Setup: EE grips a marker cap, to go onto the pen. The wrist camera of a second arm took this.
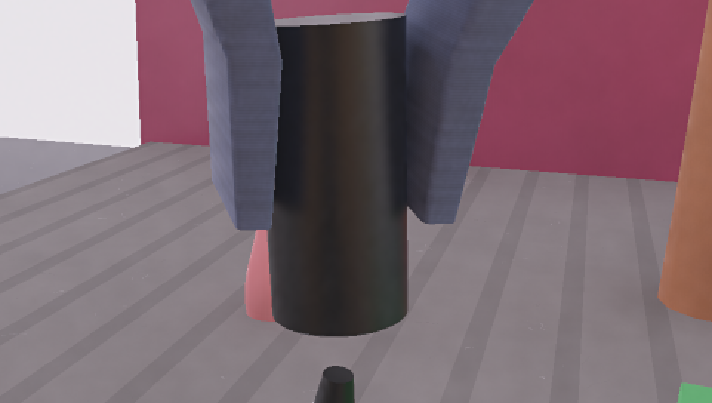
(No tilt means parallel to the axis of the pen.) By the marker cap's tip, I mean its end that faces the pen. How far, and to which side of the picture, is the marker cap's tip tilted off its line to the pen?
9° to the right
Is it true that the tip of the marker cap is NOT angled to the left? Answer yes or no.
yes
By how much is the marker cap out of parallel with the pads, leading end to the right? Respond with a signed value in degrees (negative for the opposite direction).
+5
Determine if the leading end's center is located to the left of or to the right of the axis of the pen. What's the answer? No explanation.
left
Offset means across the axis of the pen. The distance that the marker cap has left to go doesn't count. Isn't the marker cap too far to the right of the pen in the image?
No
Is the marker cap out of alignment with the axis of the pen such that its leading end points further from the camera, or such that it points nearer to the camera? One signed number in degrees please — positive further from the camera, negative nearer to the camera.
-8
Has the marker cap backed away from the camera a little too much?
Yes
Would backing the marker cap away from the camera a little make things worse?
Yes
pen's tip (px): x=338, y=374
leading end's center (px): x=339, y=311
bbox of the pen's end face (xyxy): [322, 366, 353, 383]
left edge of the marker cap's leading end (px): x=273, y=312
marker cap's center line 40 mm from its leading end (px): x=329, y=36
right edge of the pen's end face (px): x=353, y=376
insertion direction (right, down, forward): [-0.07, 0.86, 0.51]
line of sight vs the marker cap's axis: 69°
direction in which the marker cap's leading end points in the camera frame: [0.06, 0.92, 0.37]
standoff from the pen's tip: 8.4 mm
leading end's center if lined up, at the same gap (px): x=344, y=327
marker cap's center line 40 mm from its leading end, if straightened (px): x=373, y=44
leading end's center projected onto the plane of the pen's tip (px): x=334, y=358
